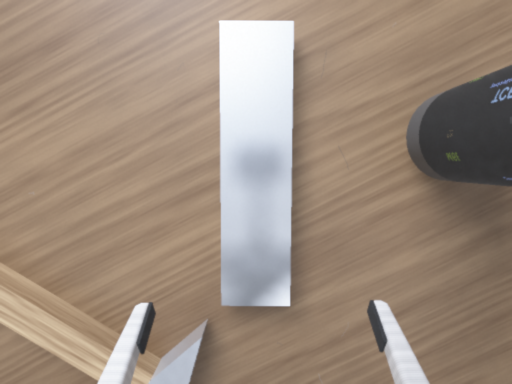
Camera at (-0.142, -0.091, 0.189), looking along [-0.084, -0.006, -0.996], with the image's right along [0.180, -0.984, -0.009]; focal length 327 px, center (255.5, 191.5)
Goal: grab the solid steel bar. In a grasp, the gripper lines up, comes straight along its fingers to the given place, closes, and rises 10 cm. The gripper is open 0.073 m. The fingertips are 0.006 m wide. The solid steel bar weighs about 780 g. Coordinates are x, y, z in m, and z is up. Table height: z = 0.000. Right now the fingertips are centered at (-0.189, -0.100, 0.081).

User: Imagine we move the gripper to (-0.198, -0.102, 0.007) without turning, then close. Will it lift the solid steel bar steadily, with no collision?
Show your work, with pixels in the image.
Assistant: Open fingertips: (197, 266) and (325, 264)
Their height above the table: 0.007 m
Way in: clear.
The fingers overlap it by 0.015 m from their tips.
Width at the pads: 0.037 m
Once gripped, the pads press on it head-on.
Weight: about 780 g
Center of mass: (256, 168)
That's more twist than the pads can resist.
Answer: No.

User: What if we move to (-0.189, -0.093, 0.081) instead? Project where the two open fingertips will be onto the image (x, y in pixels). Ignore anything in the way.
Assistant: (133, 305) and (346, 302)

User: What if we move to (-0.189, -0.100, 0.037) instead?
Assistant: (184, 266) and (336, 265)
